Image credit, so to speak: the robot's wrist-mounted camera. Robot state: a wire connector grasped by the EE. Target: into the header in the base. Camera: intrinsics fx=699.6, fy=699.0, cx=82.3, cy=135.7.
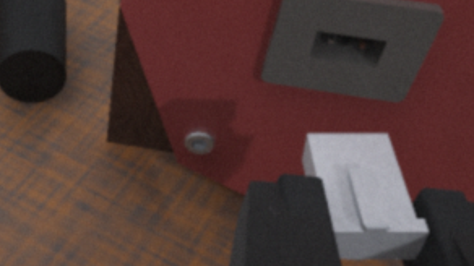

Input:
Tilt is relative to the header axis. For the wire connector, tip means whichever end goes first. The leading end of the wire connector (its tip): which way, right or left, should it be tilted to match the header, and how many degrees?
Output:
Right, 7°
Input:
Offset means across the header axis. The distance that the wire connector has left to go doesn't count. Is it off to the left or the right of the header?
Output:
left
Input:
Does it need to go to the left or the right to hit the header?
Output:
right
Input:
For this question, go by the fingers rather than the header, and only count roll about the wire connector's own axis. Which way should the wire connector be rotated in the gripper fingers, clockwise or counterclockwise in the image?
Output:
Clockwise
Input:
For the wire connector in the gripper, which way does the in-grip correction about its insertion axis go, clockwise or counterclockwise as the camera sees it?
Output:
clockwise
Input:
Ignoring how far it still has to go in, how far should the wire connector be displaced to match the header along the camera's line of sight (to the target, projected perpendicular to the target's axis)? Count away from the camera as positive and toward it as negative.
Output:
+1.0 mm
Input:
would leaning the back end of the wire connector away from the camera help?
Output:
no
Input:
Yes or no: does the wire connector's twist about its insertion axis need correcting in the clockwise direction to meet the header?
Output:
Yes
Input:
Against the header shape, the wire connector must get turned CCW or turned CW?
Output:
CW
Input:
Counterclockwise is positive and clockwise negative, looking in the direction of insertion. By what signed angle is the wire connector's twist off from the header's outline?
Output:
+7°
